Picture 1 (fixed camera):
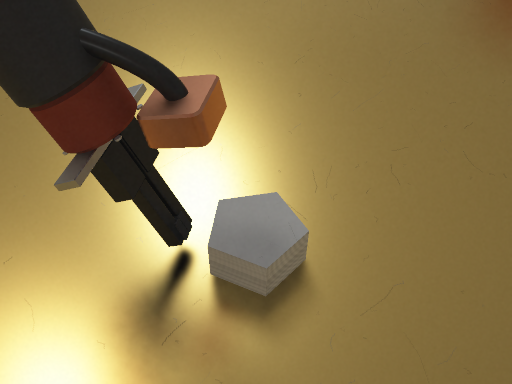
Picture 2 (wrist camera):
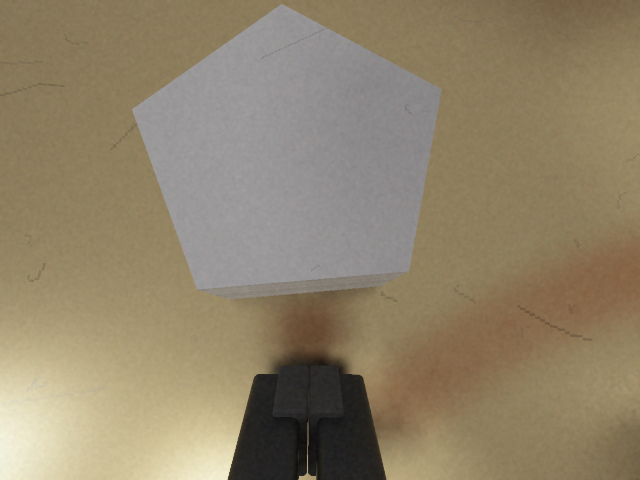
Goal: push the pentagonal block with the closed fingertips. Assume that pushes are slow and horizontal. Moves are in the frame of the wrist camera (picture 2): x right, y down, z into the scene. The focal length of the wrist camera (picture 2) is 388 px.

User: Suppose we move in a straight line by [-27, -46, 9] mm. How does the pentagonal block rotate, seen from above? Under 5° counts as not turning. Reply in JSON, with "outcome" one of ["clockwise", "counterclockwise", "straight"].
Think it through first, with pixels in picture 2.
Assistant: The push goes from [308, 393] to [213, 213].
In picture 2, it goes mostly up.
The center of mass is at [295, 173].
The push's line passes left of the center of mass.
Pushing up, left of the center of mass, turns it clockwise.
Answer: {"outcome": "clockwise"}
